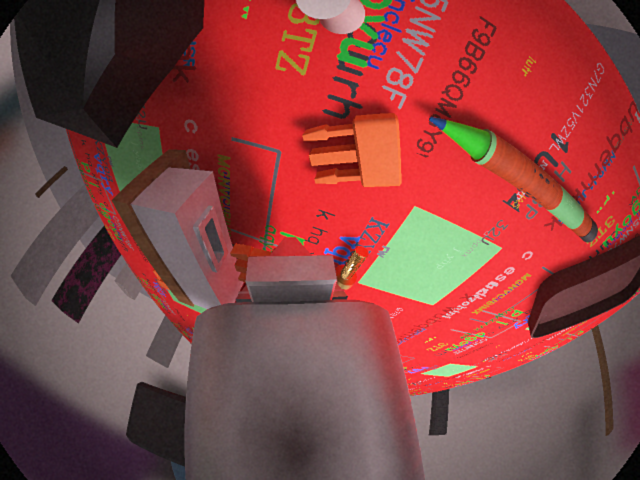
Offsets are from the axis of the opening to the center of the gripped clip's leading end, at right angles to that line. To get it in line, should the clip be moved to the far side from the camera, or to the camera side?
To the camera side, 10 mm.
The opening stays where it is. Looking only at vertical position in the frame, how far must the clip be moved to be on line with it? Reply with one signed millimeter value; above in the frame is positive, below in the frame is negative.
+8 mm
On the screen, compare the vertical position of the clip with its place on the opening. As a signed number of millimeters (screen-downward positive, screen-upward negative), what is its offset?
+8 mm
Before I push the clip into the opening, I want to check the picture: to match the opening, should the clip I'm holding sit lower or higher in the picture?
higher
